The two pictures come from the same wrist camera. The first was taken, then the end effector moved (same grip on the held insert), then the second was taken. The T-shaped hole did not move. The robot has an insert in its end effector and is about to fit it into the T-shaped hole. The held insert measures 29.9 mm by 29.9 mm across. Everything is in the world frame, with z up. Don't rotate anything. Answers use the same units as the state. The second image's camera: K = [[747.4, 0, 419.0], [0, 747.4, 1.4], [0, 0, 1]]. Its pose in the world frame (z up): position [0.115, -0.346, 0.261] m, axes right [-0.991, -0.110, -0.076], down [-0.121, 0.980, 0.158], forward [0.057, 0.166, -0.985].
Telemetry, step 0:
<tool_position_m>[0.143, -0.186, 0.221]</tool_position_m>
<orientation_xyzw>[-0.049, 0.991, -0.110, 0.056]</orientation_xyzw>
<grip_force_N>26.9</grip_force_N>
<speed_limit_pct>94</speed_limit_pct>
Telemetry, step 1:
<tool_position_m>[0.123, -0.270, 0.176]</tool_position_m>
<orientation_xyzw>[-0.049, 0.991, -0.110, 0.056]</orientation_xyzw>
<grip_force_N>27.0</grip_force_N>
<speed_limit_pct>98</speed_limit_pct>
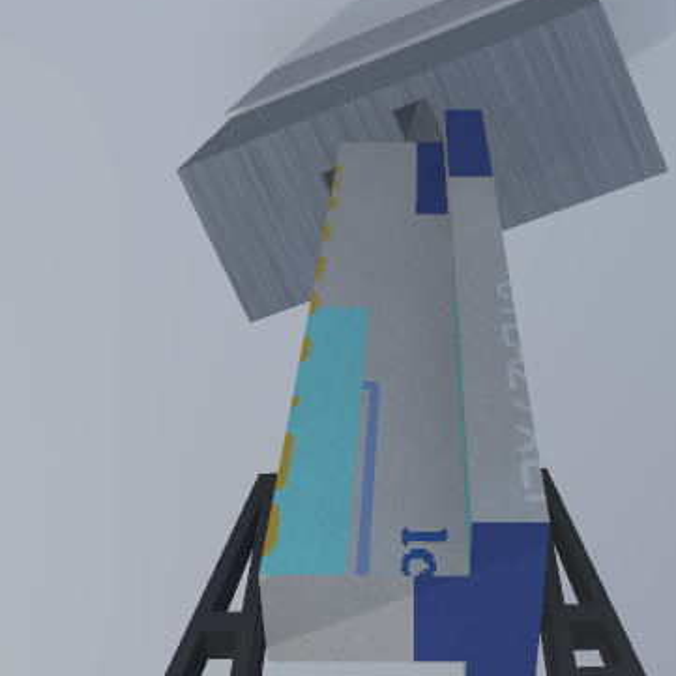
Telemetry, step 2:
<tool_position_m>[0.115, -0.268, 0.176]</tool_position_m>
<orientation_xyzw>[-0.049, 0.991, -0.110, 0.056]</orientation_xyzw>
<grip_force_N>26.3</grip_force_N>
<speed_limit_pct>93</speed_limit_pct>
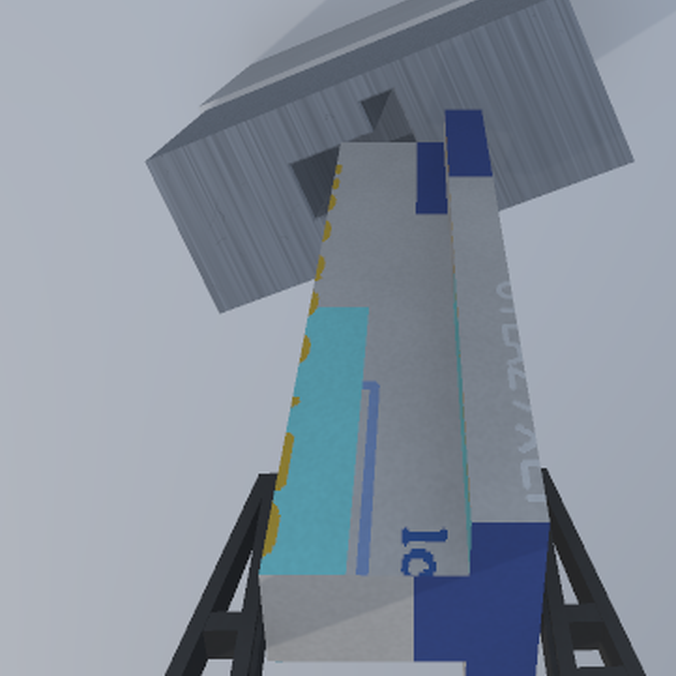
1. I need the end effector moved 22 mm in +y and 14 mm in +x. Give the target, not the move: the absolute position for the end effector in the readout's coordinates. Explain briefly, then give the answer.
Now at [0.115, -0.268, 0.176]
Move by [0.014, 0.022, 0.000]
x: 0.115 + 0.014 = 0.129
y: -0.268 + 0.022 = -0.246
z: 0.176 + 0.000 = 0.176
Final answer: [0.129, -0.246, 0.176]

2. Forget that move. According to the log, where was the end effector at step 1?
[0.123, -0.270, 0.176]

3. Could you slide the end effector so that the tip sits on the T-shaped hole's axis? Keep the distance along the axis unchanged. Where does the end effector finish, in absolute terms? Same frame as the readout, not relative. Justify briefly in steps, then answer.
Now at [0.115, -0.268, 0.176]
Move by [0.013, 0.007, 0.000]
x: 0.115 + 0.013 = 0.128
y: -0.268 + 0.007 = -0.261
z: 0.176 + 0.000 = 0.176
Final answer: [0.128, -0.261, 0.176]

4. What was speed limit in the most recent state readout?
93%
